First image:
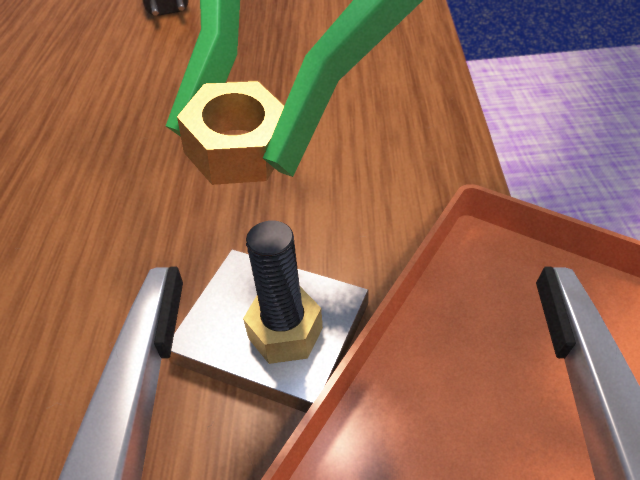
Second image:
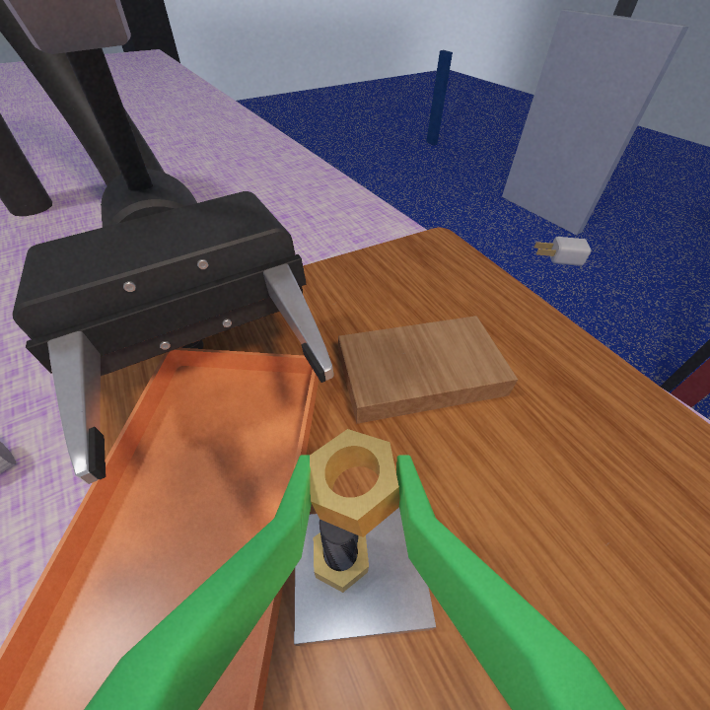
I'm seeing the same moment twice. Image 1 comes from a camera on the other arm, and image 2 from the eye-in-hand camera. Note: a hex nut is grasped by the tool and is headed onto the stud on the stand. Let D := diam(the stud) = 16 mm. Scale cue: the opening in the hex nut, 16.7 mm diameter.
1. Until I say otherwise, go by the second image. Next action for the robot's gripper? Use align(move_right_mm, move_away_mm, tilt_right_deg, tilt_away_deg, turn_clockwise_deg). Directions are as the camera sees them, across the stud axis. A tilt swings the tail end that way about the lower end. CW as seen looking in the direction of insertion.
align(-6.6, 0.0, 8, -3, 0)
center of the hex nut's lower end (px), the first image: (236, 150)
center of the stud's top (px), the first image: (269, 236)
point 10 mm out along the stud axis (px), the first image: (265, 214)
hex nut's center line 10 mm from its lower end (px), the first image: (234, 123)
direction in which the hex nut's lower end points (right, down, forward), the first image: [-0.05, 0.59, 0.81]
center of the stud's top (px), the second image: (339, 522)
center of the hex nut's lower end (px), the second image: (357, 490)
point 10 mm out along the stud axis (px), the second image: (338, 514)
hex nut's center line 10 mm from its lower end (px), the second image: (353, 475)
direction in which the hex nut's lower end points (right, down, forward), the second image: [0.13, 0.70, 0.70]
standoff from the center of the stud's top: 33.0 mm
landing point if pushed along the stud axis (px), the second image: (355, 522)
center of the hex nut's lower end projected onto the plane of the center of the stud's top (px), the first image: (252, 230)
